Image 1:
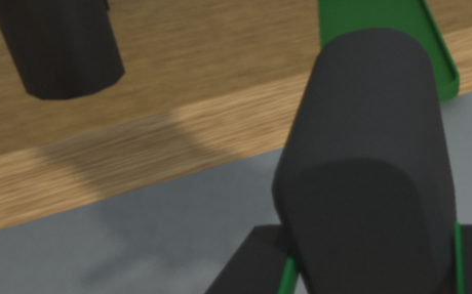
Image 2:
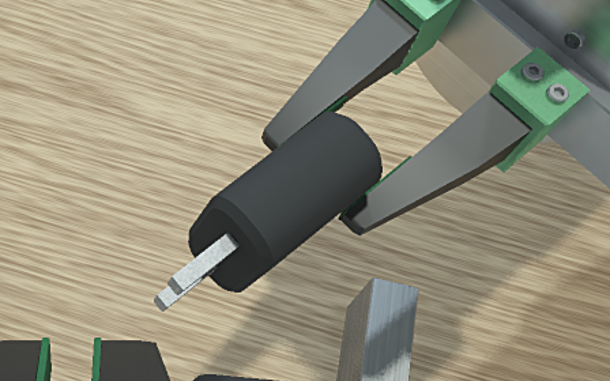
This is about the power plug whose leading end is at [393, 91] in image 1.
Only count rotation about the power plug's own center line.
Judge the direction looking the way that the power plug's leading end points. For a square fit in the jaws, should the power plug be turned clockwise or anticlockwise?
clockwise
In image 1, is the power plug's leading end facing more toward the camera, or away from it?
away
